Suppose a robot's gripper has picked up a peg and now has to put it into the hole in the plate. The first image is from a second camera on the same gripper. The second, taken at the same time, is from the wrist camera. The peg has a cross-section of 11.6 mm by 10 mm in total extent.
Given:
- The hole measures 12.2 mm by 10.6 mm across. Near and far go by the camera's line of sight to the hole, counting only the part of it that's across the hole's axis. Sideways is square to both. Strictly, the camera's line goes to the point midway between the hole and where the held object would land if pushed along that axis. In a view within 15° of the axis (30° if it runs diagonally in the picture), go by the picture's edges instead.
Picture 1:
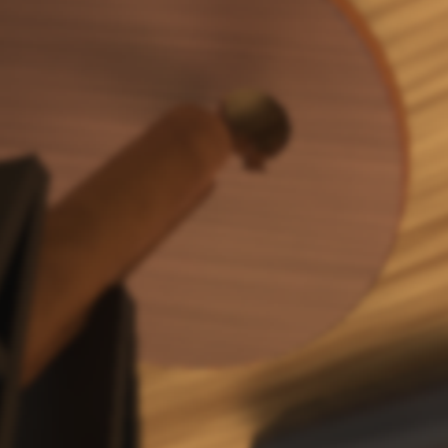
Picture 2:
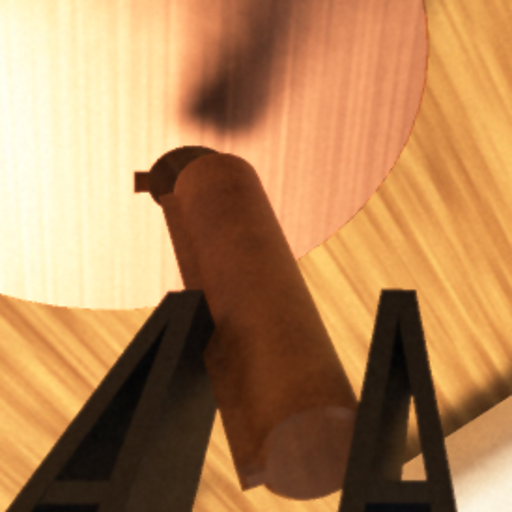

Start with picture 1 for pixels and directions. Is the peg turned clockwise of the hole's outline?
No.

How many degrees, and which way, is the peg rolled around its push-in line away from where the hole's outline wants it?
15° counterclockwise.

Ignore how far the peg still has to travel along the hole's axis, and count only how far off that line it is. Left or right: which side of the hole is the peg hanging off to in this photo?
left

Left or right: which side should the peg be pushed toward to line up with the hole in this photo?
right

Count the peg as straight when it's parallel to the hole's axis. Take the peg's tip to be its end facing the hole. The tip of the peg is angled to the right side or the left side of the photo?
It is angled to the right side.

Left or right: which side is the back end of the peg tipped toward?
Left

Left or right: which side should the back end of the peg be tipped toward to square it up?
Right
